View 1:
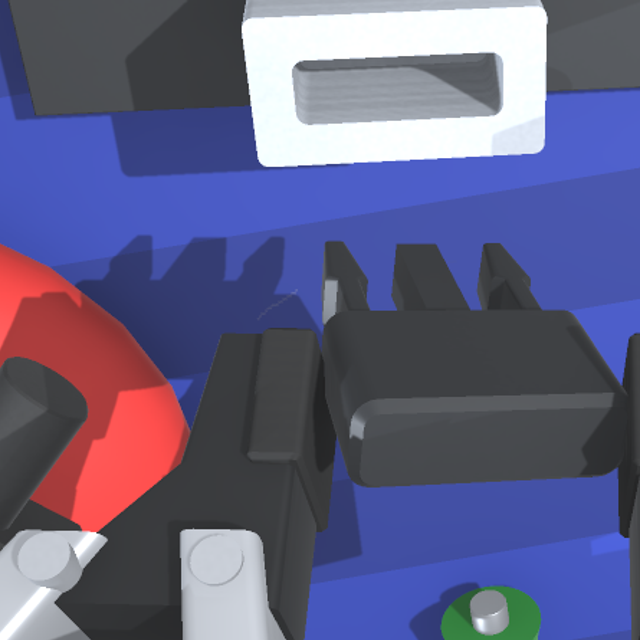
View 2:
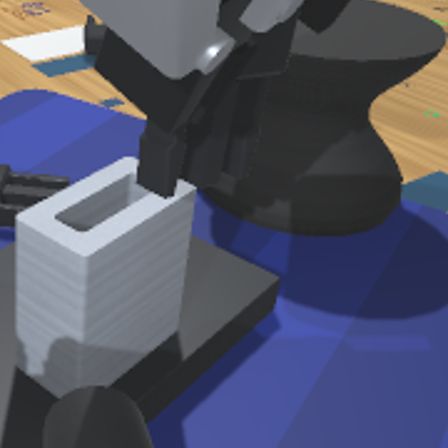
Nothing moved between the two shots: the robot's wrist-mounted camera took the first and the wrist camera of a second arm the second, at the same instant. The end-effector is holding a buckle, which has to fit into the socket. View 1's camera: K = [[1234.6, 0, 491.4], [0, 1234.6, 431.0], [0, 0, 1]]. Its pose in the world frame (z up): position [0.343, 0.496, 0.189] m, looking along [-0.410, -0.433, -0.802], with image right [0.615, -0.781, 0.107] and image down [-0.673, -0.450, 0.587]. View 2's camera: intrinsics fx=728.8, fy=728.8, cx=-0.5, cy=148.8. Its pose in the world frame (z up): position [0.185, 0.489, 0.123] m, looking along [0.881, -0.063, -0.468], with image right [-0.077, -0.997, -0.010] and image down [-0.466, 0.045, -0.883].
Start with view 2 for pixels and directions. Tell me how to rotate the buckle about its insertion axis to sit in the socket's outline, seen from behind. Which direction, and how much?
Counterclockwise, 9 degrees
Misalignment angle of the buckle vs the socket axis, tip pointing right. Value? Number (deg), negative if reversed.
-4
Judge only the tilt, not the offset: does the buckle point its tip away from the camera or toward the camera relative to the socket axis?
Toward
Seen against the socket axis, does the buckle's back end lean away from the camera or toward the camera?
Away
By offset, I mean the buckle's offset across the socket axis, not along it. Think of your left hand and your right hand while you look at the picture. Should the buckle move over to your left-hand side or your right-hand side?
It should move over to the left-hand side.
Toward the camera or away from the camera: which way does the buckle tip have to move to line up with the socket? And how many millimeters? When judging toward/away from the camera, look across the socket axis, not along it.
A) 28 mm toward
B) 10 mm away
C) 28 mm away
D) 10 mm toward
B
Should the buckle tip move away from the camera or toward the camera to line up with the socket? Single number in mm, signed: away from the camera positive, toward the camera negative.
10
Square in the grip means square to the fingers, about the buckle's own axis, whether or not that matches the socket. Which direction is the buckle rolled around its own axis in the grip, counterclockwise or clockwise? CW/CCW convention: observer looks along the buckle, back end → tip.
Clockwise
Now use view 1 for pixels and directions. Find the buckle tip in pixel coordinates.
[412, 268]
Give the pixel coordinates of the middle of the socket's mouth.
[399, 88]
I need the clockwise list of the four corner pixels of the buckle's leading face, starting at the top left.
[324, 241], [502, 242], [494, 294], [321, 294]
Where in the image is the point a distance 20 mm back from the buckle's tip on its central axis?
[452, 352]
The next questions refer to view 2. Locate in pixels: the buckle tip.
[193, 180]
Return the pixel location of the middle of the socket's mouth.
[109, 200]
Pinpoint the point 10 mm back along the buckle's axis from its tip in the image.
[204, 125]
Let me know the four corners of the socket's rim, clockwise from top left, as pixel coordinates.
[51, 217], [132, 171], [163, 185], [82, 234]
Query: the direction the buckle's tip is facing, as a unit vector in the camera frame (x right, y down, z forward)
[-0.08, 0.93, 0.35]
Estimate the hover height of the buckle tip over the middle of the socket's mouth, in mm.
12 mm
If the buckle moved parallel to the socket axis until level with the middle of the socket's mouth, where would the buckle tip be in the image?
[185, 237]
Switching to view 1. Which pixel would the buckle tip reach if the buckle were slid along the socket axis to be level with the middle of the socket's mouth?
[407, 223]
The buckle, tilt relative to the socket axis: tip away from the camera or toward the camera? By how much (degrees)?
Away, 1 degree
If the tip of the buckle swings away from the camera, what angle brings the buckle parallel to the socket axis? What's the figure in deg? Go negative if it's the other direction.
-1
